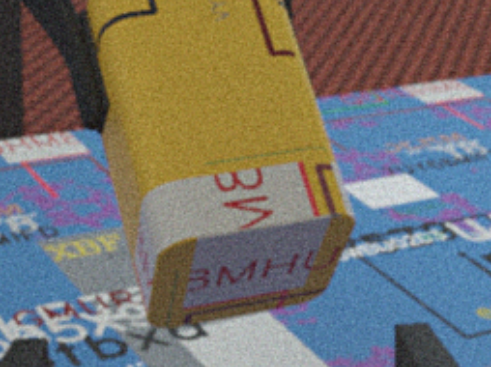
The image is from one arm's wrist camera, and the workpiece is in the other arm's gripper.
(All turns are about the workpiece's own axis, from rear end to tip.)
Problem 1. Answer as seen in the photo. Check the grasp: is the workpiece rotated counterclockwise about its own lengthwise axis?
Yes
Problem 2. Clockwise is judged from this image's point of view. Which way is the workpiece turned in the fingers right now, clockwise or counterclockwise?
Counterclockwise
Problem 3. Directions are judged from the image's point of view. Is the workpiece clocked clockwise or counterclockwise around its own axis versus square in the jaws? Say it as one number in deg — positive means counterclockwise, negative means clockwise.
6
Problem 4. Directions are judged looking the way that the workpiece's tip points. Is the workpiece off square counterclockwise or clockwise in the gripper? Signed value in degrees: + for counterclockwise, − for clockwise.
-6
